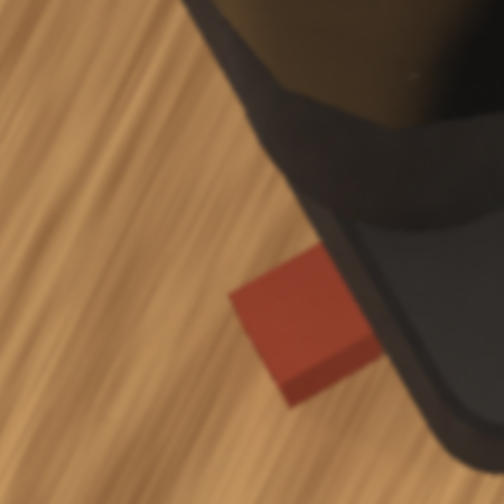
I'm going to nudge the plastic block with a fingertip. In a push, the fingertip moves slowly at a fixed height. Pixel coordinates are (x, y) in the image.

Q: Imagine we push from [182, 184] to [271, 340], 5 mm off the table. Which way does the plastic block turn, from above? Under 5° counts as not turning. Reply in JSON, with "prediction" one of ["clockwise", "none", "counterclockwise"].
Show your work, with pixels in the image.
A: In the image, it goes mostly down.
The center of mass is at [307, 327]. Projected to the push's height, it's at [311, 338].
The push's line passes left of the center of mass.
Pushing down, left of the center of mass, turns it counterclockwise.
Answer: {"prediction": "counterclockwise"}
